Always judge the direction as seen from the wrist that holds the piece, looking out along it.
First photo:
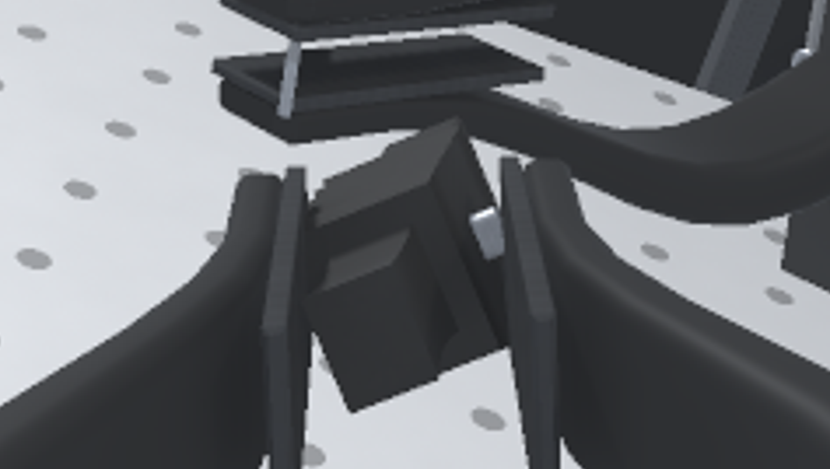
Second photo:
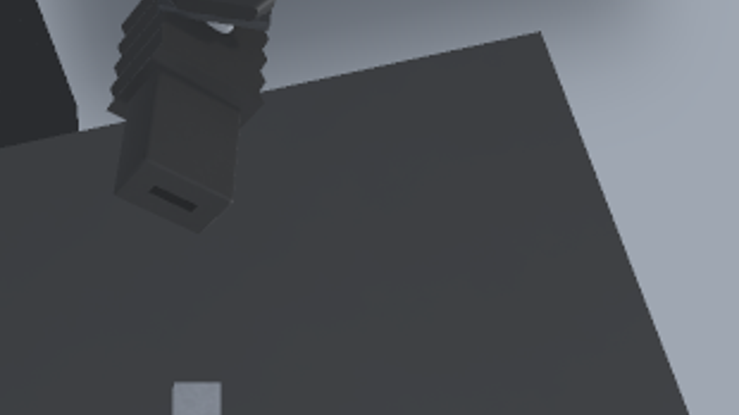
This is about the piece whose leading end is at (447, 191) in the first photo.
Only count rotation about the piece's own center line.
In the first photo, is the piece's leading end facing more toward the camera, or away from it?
away

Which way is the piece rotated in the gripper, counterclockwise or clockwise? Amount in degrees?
counterclockwise, 21°
